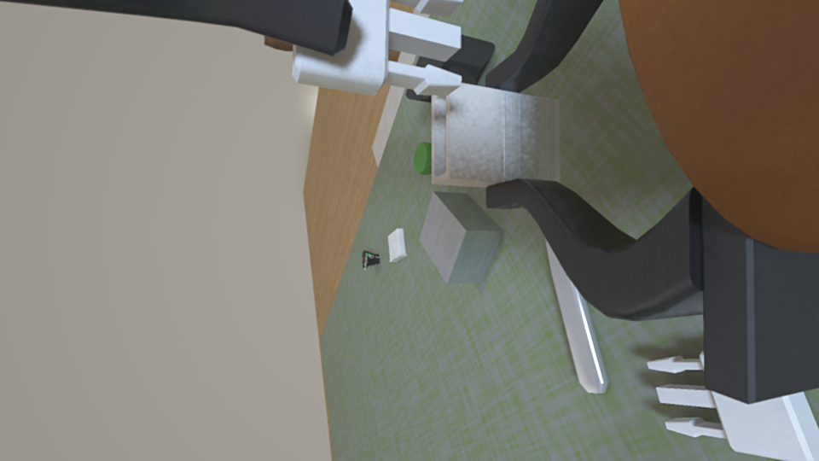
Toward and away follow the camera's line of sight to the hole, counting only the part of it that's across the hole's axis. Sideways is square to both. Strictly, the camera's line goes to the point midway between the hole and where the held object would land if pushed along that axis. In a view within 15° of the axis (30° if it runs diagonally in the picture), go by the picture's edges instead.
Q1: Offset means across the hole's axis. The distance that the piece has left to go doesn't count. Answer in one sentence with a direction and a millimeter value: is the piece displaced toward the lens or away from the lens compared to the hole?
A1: It is displaced 16 mm toward the lens.
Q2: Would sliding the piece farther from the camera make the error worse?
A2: No
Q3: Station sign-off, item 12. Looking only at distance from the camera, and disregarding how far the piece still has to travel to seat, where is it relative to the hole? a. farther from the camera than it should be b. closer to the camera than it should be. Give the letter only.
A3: b
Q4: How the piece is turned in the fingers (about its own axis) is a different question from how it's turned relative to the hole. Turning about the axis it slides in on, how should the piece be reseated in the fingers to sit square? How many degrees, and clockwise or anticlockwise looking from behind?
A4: 30 degrees clockwise
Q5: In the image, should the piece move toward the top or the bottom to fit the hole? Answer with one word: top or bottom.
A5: bottom
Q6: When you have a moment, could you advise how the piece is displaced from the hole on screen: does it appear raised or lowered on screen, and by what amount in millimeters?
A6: Raised, 23 mm
